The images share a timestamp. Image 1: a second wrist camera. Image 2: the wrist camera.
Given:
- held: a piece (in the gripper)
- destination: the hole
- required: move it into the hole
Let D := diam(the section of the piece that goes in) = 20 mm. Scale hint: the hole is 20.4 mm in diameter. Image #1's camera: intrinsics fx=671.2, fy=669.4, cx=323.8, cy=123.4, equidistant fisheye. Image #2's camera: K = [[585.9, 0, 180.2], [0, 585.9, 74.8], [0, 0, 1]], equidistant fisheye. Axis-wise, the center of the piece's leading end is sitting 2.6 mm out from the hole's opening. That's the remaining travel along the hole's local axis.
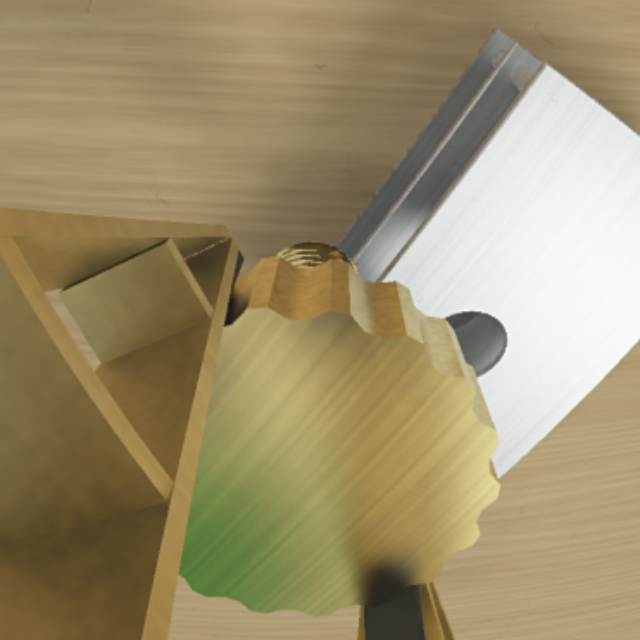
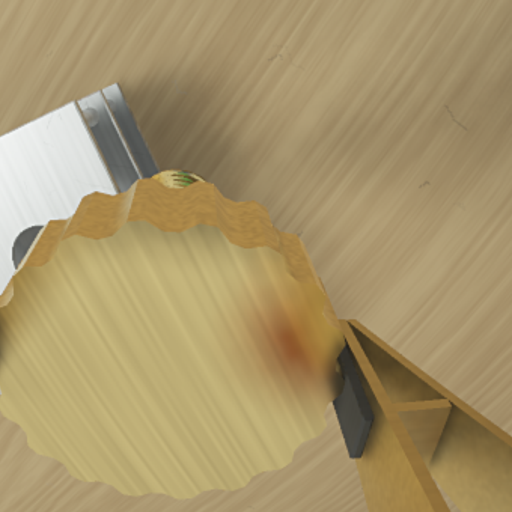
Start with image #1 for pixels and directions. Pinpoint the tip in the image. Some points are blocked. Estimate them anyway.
(312, 285)
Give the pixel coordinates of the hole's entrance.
(463, 347)
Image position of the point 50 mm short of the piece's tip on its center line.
(299, 427)
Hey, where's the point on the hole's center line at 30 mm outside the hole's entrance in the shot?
(495, 441)
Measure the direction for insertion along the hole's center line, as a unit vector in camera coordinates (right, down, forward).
[-0.03, -0.32, 0.95]
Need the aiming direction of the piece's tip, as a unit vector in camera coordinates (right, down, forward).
[0.02, -0.15, 0.99]
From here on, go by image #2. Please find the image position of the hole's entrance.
(47, 261)
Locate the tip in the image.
(176, 208)
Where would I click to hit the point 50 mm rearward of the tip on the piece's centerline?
(167, 330)
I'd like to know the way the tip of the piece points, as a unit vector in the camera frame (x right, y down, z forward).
[0.02, -0.15, 0.99]
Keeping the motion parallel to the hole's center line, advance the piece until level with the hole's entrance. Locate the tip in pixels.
(178, 204)
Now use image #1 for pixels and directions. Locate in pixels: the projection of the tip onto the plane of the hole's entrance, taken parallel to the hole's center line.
(312, 278)
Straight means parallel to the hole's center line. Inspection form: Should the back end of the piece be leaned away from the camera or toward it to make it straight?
The back end should be leaned 10.3° away from the camera.
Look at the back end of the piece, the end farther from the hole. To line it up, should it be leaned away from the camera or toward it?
Away
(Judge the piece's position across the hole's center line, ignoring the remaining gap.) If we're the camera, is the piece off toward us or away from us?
toward us
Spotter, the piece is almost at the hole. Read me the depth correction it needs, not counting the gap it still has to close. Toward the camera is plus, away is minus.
-27 mm
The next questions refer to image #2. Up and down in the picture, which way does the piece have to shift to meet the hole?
Down
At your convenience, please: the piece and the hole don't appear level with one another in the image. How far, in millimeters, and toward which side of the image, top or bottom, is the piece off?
Toward the top, 19 mm
